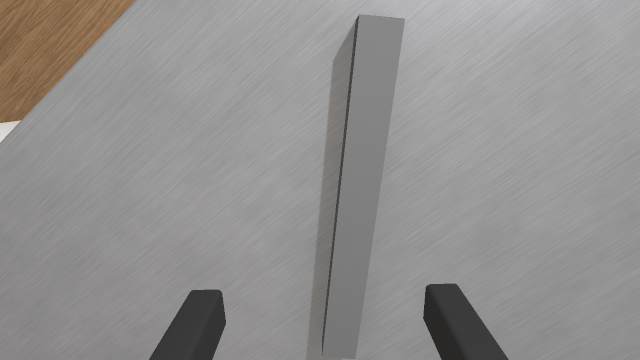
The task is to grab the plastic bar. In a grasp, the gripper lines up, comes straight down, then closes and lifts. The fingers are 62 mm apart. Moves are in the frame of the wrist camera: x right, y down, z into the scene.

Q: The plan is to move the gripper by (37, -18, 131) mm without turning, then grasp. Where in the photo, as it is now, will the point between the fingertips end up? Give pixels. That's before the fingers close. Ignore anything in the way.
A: (372, 208)

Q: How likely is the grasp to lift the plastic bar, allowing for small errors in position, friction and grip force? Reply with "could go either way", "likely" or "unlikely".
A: likely
